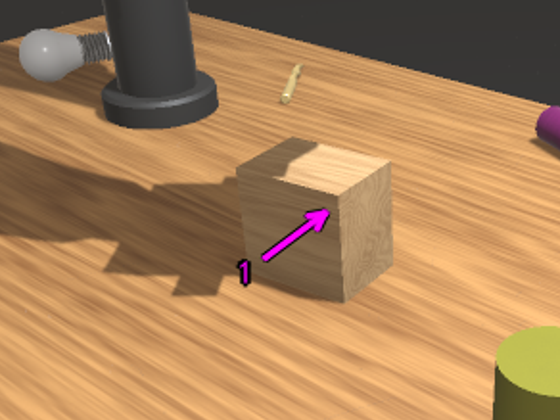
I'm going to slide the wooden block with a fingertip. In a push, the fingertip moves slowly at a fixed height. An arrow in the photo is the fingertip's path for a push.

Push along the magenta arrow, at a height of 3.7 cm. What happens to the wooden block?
It slides, and turns counterclockwise by about 25° (seen from above).
